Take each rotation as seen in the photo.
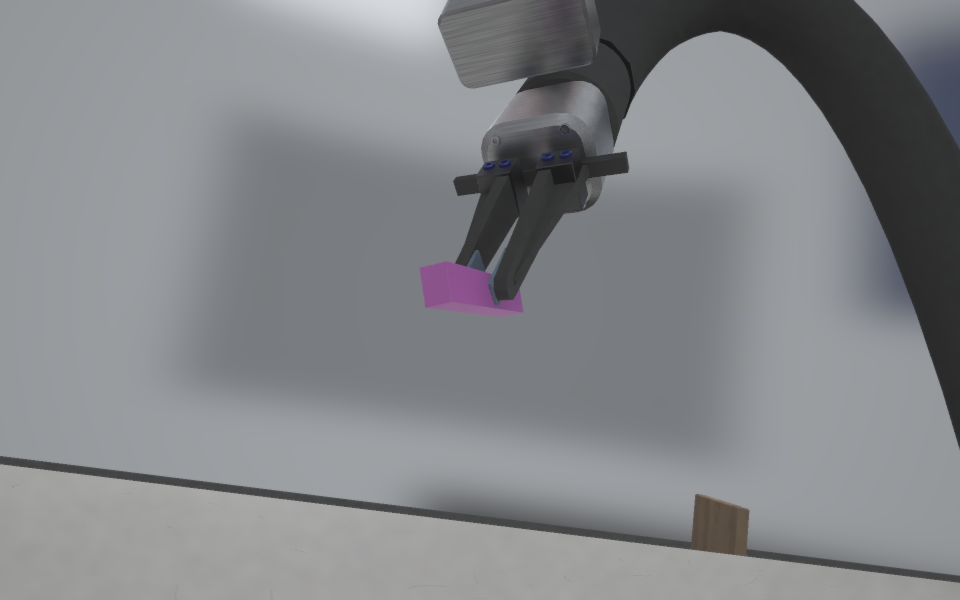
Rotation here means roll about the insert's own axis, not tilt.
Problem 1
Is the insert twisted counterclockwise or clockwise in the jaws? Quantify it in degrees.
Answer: Counterclockwise, 8 degrees
